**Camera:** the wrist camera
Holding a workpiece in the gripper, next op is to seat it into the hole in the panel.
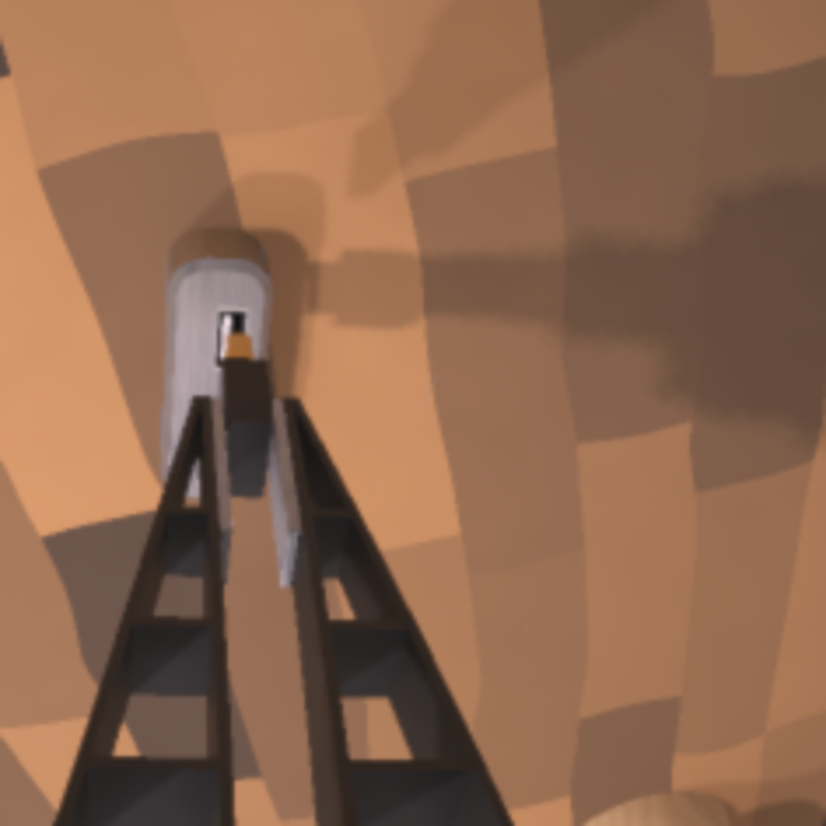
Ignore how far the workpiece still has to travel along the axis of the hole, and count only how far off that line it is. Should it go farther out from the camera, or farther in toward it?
Farther out from the camera, 3.5 mm.
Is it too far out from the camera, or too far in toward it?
Too far in toward the camera, 3.5 mm.
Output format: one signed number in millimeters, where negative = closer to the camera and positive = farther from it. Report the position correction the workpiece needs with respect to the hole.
3.5
